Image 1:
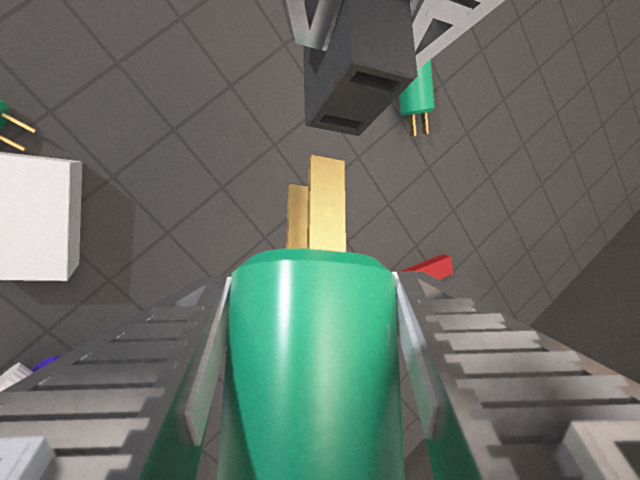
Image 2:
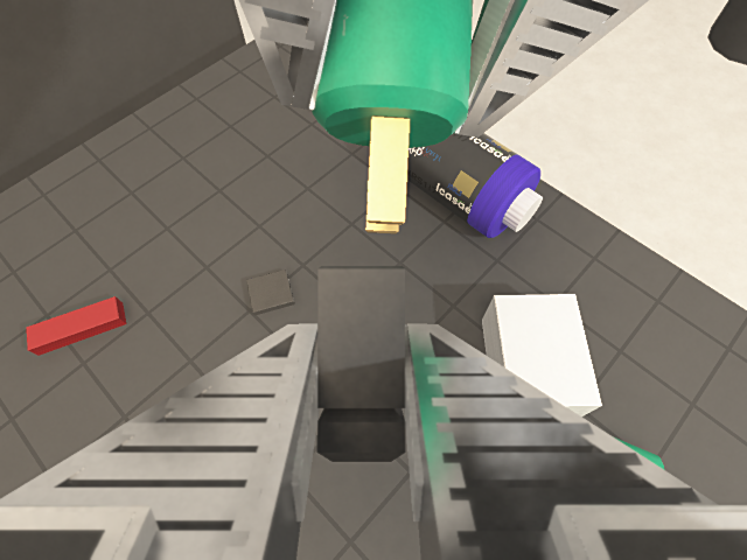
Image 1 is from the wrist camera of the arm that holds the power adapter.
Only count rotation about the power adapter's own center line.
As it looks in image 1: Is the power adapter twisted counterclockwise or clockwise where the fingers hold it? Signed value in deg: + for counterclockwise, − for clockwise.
-21
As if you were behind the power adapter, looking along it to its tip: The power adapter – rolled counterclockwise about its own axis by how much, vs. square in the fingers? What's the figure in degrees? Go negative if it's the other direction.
-21
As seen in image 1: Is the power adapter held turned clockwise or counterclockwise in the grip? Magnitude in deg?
Clockwise, 21°
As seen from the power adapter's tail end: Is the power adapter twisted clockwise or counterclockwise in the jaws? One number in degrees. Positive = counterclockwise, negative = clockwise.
-21
